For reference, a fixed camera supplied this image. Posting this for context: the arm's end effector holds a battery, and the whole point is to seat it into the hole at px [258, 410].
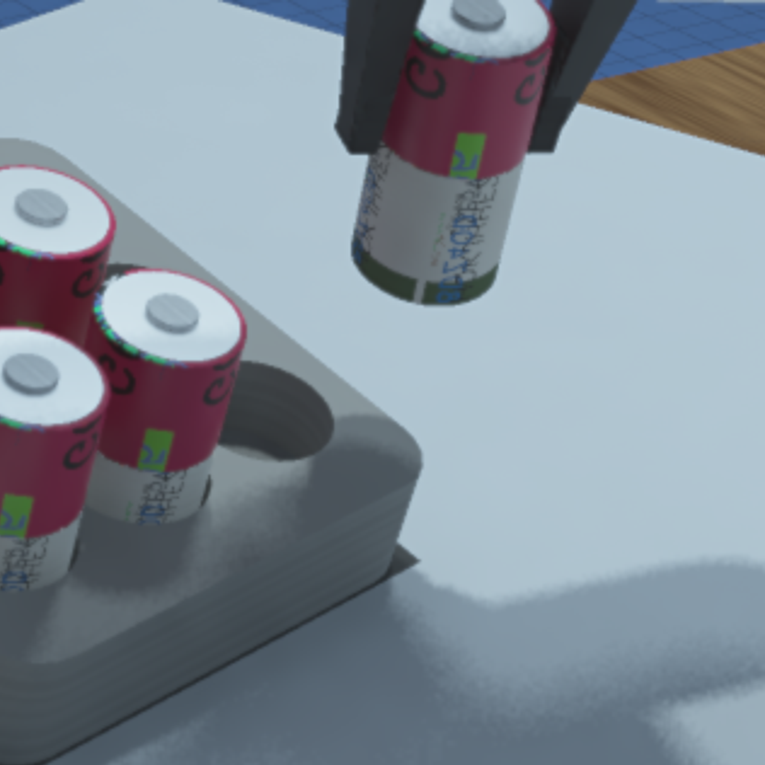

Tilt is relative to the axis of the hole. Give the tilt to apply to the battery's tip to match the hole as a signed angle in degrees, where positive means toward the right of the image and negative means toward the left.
-4°
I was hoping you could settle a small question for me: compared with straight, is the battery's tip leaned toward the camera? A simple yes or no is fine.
No
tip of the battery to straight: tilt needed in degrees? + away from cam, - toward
-3°
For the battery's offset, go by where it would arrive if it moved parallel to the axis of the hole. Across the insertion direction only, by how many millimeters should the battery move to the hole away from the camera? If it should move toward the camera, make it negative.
-7.5 mm
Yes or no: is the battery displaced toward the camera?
No
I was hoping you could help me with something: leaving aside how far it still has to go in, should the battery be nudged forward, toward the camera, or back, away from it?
forward
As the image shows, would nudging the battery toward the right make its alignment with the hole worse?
Yes
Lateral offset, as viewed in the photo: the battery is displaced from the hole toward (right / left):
Right
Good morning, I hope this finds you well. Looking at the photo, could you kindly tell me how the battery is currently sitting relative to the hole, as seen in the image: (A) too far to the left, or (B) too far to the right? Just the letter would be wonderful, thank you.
B
